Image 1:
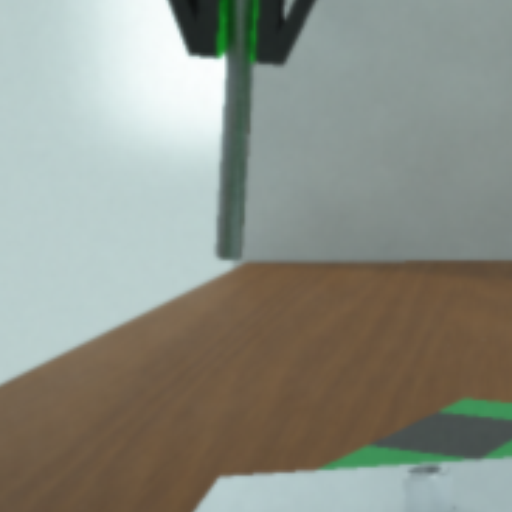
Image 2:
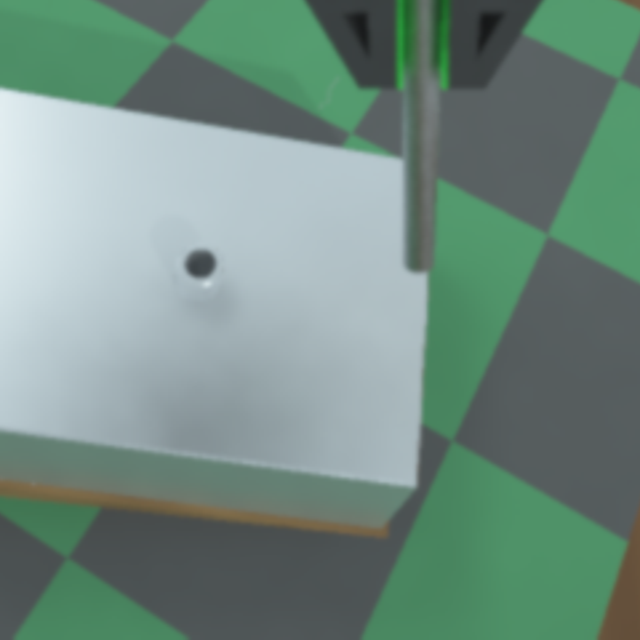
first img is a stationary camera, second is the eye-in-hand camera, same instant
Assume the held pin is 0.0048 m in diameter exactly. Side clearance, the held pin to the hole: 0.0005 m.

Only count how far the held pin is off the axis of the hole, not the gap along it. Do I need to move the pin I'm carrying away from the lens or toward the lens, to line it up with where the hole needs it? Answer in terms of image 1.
I need to move it toward the lens.
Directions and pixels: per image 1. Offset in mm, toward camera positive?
-16.3 mm
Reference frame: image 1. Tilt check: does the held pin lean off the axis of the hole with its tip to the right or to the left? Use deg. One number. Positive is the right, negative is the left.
-10.6
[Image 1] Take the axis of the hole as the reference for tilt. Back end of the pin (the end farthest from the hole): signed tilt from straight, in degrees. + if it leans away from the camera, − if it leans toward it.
-16.7°
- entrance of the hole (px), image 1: [425, 470]
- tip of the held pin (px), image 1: [228, 255]
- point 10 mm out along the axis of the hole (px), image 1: [419, 413]
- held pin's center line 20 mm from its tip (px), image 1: [234, 148]
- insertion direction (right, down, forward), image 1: [0.11, 0.98, 0.19]
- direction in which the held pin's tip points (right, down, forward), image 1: [-0.07, 0.89, 0.46]
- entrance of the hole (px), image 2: [200, 263]
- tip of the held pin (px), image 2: [418, 260]
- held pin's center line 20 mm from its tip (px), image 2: [420, 161]
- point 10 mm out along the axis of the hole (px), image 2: [204, 239]
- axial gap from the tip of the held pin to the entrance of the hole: 39.2 mm
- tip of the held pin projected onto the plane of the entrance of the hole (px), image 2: [368, 355]
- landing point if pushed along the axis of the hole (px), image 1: [253, 463]
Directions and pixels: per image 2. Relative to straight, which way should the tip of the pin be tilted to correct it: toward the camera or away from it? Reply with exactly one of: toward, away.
away
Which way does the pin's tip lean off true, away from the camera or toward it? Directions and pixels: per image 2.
Toward
